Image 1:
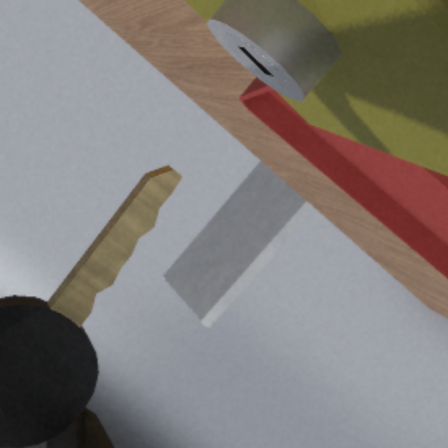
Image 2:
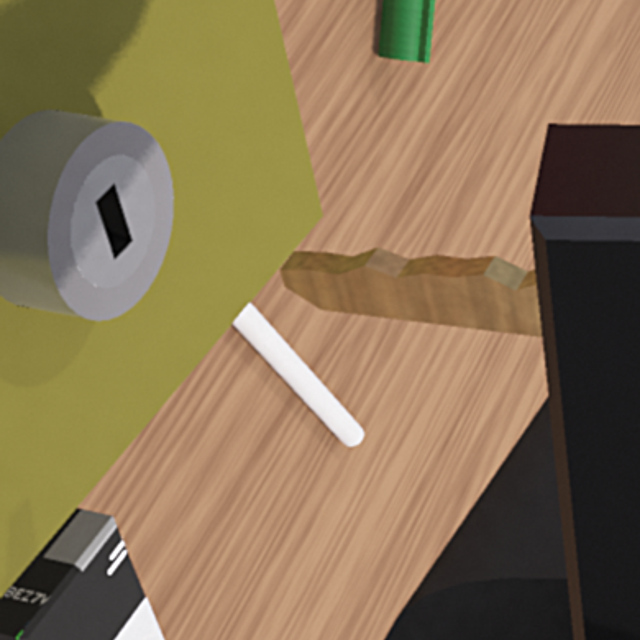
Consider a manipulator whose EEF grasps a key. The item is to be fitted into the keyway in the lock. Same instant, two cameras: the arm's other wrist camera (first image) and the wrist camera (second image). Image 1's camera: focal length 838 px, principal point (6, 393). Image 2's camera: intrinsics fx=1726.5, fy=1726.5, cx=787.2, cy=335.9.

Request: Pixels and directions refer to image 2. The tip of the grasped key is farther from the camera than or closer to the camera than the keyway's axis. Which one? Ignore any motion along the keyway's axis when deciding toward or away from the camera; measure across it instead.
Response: closer
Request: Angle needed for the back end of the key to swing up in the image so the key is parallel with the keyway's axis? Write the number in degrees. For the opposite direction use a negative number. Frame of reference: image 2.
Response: -3.3
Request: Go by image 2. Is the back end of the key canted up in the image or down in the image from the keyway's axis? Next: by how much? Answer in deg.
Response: up, 3.3°
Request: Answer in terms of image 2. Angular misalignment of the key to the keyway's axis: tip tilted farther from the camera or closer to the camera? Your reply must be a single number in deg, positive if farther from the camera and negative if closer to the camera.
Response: 0.2
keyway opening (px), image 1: (255, 60)
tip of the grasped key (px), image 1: (175, 170)
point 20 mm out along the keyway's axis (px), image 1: (165, 171)
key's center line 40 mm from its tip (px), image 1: (21, 369)
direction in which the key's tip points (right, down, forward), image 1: [0.58, -0.75, -0.32]
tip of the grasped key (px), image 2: (289, 268)
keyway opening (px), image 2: (114, 221)
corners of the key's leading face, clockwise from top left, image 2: (293, 251), (298, 268), (284, 286), (279, 269)
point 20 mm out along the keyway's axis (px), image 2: (310, 257)
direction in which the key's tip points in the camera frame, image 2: [-0.97, -0.12, 0.22]
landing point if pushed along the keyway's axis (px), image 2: (99, 234)
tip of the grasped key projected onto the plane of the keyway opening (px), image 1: (262, 63)
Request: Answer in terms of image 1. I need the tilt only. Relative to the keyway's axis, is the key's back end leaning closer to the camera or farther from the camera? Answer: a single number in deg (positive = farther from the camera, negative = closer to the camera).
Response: 2.9
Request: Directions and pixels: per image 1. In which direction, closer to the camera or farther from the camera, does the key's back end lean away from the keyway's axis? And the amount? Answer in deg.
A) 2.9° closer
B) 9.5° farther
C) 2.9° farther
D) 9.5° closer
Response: C
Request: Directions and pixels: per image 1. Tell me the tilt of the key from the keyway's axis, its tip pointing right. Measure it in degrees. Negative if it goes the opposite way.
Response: -1.5
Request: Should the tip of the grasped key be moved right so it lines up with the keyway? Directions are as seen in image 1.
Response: no
